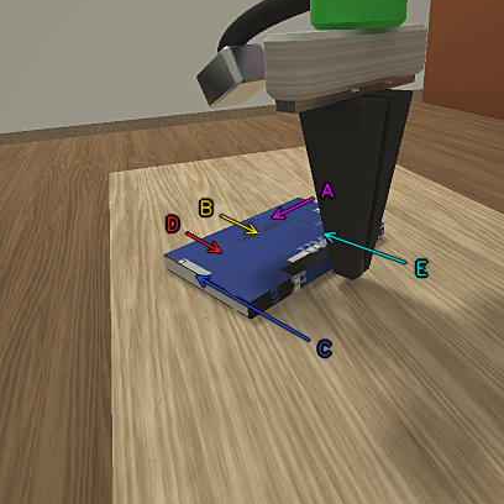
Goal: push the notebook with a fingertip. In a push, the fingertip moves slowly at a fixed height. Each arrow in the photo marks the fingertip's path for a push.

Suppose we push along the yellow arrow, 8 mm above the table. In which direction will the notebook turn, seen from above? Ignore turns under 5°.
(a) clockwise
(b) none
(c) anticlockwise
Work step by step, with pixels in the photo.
The push goes from (221, 215) to (256, 232).
In the photo, it goes mostly right.
The center of mass is at (279, 245).
The push's line passes through the center of mass.
Pushing right, through the center of mass, slides it with almost no turn.
Answer: b
